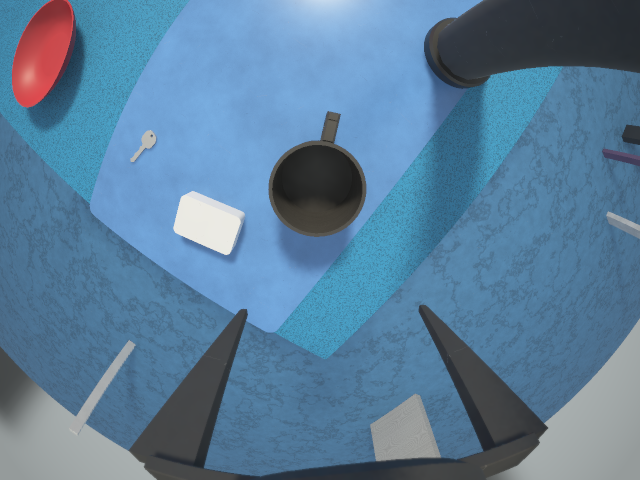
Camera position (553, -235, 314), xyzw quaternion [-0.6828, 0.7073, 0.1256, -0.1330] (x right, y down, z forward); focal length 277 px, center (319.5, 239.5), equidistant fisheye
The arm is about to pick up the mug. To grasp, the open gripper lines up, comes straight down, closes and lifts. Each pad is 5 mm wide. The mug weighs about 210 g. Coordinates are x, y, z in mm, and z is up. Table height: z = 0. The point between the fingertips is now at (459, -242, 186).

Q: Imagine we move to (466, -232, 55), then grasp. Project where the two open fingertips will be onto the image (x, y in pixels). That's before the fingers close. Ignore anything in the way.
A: (264, 228) and (365, 227)

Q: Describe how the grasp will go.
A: A finger catches its edge, and pushes it aside.
